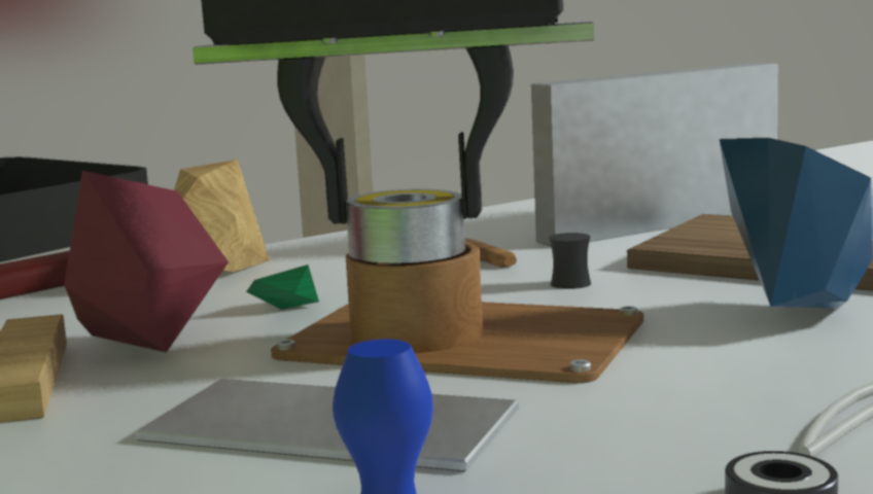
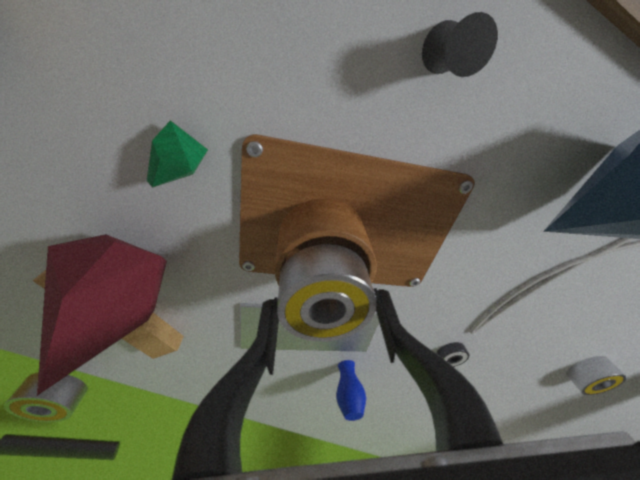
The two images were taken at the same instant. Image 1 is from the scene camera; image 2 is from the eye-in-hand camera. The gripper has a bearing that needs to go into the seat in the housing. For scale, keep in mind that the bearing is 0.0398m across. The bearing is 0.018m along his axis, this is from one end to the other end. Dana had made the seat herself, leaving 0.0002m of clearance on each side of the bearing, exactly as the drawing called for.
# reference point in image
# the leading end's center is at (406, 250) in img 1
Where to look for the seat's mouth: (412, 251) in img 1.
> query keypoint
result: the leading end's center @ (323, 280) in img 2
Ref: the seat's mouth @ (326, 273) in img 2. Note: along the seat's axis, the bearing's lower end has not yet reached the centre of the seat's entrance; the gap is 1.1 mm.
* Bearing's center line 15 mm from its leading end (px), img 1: (404, 206)
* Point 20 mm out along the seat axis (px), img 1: (409, 194)
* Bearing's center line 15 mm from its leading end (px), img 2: (326, 305)
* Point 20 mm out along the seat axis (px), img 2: (330, 308)
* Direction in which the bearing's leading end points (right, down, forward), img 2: [-0.09, -0.56, 0.82]
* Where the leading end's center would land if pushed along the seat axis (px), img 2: (323, 278)
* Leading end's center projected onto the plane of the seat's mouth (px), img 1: (407, 253)
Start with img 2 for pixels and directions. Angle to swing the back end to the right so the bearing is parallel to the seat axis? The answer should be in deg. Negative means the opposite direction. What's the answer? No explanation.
-1
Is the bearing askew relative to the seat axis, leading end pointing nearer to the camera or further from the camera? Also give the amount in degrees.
0 deg
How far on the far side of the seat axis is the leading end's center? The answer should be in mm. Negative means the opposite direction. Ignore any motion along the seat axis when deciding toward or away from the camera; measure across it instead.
3
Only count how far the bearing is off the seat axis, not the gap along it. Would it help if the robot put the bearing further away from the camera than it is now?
No
